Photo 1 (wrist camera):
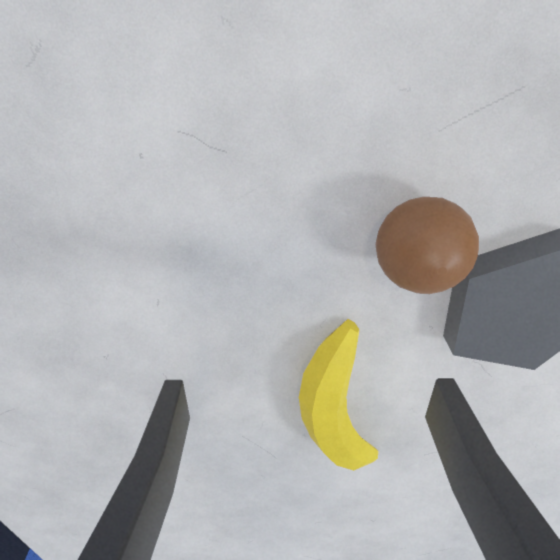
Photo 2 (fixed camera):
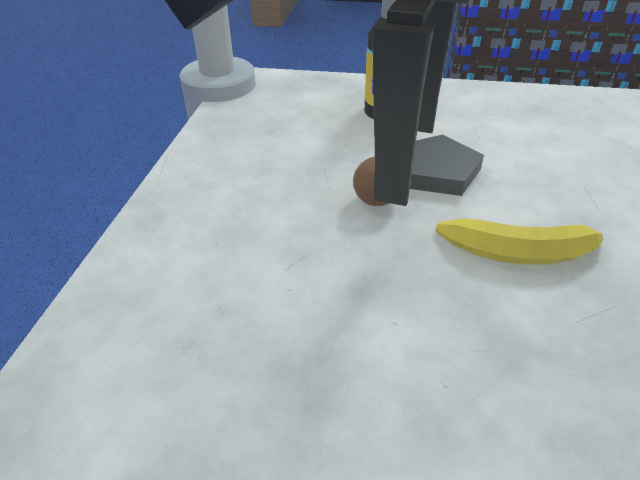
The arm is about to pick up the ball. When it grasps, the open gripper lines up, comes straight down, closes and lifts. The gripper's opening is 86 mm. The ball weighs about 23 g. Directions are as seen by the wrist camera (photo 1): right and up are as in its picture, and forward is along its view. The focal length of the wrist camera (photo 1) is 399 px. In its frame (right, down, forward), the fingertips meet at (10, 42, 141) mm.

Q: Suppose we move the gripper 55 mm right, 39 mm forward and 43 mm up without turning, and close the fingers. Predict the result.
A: It's held firmly, and lifts cleanly.
